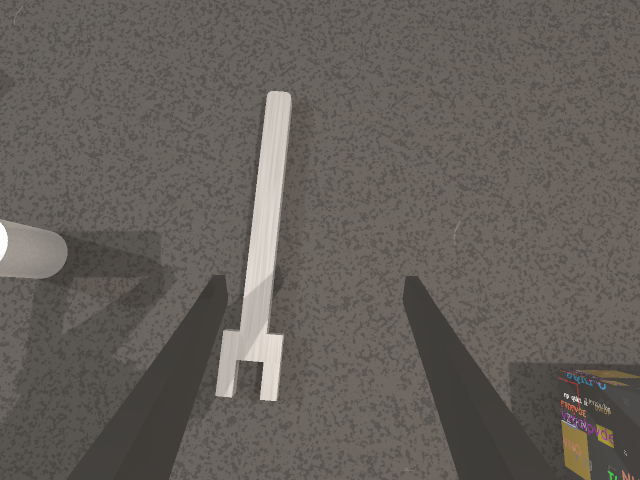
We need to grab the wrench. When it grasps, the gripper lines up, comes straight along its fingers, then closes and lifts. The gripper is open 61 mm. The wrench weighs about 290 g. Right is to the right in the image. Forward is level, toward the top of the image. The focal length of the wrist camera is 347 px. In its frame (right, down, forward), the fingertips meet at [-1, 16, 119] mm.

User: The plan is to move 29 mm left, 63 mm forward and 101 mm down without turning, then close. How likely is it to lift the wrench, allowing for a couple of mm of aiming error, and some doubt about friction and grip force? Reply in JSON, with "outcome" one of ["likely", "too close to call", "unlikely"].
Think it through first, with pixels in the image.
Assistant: Open fingertips: [224, 193] and [317, 194]
Their height above the table: 8 mm
Way in: clear.
The fingers overlap it by 6 mm from their tips.
Width at the pads: 17 mm
Once gripped, the pads press on it about 5° from head-on.
Weight: about 290 g
Center of mass: [263, 249]
The pads can hold that.
Answer: {"outcome": "likely"}

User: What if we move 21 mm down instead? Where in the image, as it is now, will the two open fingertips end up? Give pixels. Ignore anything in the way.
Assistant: [239, 287] and [391, 288]

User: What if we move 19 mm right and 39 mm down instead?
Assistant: [291, 288] and [425, 289]

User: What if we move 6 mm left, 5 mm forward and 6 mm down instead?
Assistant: [214, 273] and [382, 274]

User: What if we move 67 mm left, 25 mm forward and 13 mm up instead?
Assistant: [3, 205] and [199, 206]

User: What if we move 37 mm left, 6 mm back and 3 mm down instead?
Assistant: [121, 305] and [297, 306]

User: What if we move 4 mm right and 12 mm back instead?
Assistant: [237, 321] and [417, 322]

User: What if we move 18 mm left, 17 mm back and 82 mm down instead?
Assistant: [230, 319] and [337, 320]

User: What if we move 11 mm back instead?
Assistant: [225, 319] and [405, 320]
